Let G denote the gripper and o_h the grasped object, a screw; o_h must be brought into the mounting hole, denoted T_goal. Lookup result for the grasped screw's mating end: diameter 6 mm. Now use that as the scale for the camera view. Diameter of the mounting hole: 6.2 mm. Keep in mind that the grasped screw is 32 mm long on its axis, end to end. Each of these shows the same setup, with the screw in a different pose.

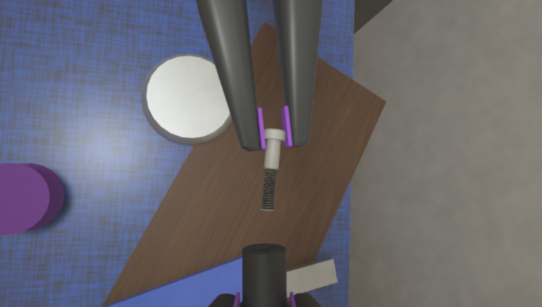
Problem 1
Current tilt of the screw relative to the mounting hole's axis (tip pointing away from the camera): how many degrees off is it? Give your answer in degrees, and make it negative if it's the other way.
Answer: -1.0
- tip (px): [267, 210]
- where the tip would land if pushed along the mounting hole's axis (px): [267, 249]
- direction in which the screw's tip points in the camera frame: [-0.09, 0.99, -0.10]

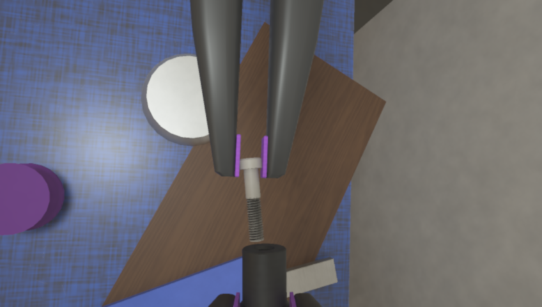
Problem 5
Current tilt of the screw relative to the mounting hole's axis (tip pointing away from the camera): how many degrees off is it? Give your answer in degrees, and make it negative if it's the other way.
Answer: 0.4
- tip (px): [256, 240]
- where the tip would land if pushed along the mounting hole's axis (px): [256, 250]
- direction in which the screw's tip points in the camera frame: [0.09, 0.99, -0.07]

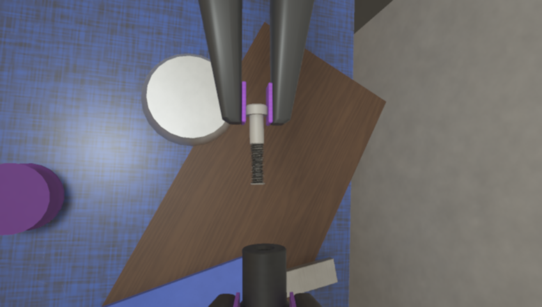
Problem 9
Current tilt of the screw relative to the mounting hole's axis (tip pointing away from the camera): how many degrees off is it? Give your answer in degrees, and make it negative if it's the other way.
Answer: 1.3
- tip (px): [257, 184]
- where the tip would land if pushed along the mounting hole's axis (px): [258, 249]
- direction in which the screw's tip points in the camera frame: [0.02, 1.00, -0.05]

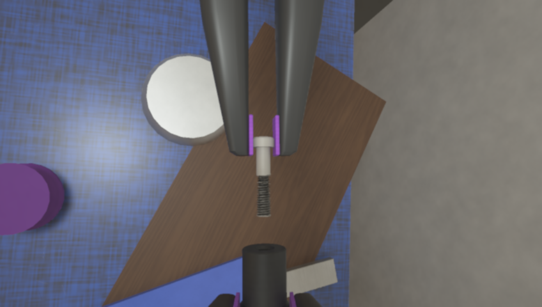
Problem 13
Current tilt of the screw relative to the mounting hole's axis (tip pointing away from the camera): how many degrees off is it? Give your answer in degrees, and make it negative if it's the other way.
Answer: 0.0
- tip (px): [263, 216]
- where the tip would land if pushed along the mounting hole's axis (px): [264, 247]
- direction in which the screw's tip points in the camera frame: [0.01, 1.00, -0.08]

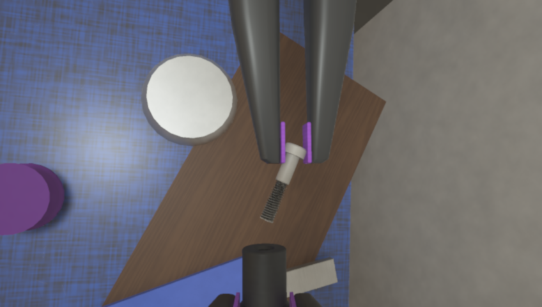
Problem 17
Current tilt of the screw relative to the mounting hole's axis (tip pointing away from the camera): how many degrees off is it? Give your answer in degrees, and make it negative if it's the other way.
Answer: 0.0
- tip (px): [266, 220]
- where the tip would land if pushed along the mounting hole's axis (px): [266, 249]
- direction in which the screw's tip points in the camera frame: [-0.38, 0.92, -0.08]

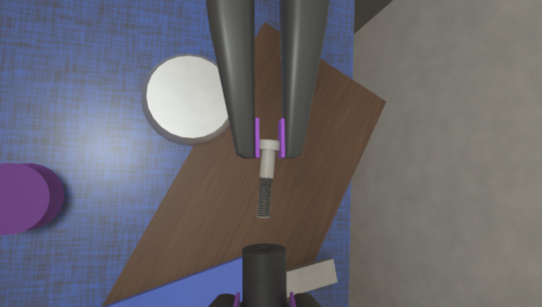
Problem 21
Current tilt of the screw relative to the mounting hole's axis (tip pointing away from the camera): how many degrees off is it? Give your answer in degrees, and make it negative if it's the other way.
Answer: 2.5
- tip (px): [263, 216]
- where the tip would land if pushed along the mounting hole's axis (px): [263, 246]
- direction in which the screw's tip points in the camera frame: [-0.08, 1.00, -0.04]

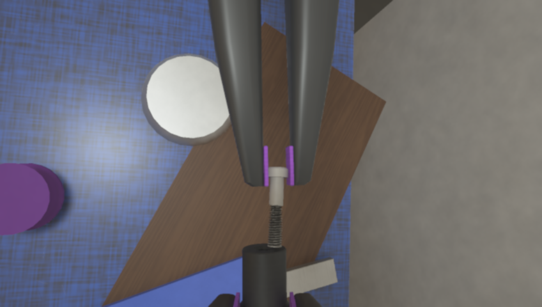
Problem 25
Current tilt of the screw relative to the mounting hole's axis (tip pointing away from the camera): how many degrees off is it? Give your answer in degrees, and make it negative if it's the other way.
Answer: -4.6
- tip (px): [274, 246]
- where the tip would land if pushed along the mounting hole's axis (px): [274, 247]
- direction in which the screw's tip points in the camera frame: [-0.04, 0.99, -0.16]

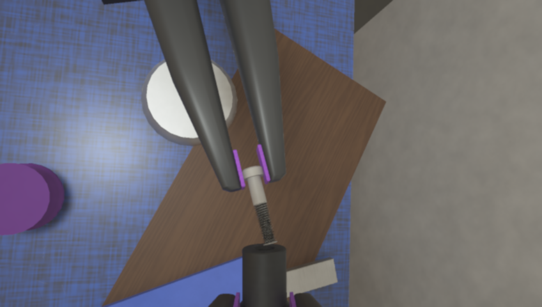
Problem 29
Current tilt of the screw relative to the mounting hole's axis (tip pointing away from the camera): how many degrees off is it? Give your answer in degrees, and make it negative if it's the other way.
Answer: -10.5
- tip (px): [270, 243]
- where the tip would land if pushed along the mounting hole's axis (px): [270, 247]
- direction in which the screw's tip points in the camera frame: [0.26, 0.93, -0.25]
